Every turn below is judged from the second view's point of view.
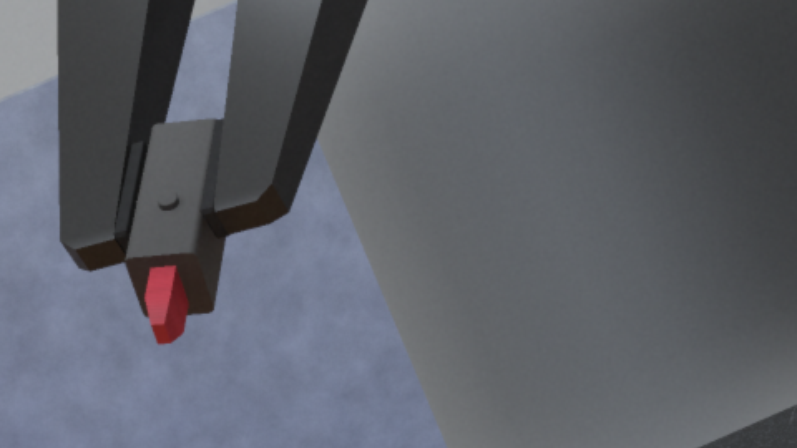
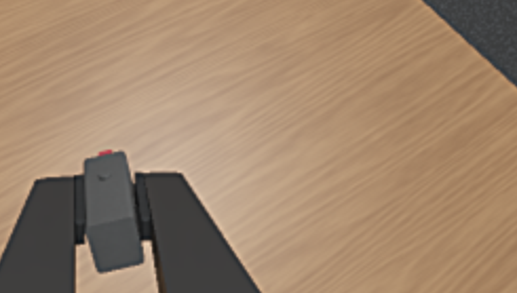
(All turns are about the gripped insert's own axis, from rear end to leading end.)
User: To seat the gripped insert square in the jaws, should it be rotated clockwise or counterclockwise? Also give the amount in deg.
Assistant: clockwise, 12.0°

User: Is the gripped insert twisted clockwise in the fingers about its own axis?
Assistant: no

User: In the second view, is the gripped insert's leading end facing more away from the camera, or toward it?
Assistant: away
